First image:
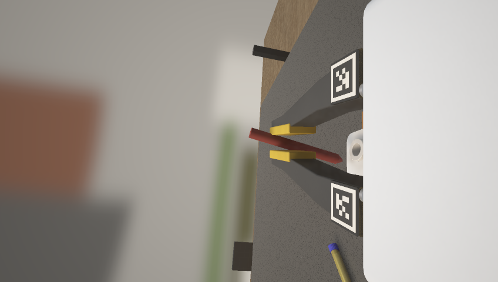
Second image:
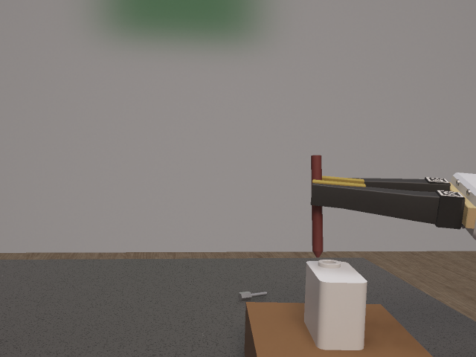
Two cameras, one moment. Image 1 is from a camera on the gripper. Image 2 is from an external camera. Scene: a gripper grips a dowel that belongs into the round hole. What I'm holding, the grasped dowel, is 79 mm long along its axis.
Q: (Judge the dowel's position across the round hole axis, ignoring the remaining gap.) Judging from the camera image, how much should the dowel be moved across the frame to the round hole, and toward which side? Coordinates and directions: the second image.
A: 9.1 mm toward the right
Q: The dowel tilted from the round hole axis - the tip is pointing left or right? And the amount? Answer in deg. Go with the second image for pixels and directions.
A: 3° right
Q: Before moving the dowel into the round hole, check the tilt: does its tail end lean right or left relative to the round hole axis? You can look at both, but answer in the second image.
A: Left
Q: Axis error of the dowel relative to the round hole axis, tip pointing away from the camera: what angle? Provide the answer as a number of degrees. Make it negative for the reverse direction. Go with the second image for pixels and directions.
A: -9
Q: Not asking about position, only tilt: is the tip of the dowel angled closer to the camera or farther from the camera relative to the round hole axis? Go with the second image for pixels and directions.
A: Closer
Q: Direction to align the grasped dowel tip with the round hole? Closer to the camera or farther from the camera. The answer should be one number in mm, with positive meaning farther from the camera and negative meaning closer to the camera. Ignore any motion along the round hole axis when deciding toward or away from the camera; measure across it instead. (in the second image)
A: 10.2
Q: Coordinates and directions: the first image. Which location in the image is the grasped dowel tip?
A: (342, 160)
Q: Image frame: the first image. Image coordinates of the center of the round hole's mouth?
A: (356, 149)
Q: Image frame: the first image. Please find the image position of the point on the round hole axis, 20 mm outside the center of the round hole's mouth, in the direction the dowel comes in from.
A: (332, 146)
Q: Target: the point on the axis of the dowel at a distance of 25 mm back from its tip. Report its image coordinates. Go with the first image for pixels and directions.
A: (313, 152)
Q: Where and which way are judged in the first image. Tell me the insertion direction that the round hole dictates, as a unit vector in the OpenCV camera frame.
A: [0.98, 0.13, 0.17]
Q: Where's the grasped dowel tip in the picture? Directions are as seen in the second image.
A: (317, 257)
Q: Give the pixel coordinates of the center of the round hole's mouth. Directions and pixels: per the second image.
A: (329, 261)
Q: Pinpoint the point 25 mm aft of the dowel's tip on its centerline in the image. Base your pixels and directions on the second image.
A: (317, 225)
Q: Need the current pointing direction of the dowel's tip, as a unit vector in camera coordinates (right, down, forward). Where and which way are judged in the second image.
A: [0.00, 1.00, -0.09]
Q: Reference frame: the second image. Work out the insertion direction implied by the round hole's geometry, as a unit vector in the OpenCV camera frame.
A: [-0.03, 1.00, 0.08]
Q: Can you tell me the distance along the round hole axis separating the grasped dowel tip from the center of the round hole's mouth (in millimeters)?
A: 5.0
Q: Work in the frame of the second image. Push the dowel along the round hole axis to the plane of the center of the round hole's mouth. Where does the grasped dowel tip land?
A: (317, 263)
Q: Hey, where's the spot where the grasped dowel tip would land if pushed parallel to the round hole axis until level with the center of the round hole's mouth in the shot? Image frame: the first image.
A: (347, 161)
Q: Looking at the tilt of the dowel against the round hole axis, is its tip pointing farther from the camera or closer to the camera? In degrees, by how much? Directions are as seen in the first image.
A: 4° closer
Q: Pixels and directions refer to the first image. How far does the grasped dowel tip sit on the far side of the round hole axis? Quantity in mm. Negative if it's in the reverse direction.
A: 8.9
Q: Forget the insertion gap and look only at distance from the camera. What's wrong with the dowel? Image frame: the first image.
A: Too far from the camera.
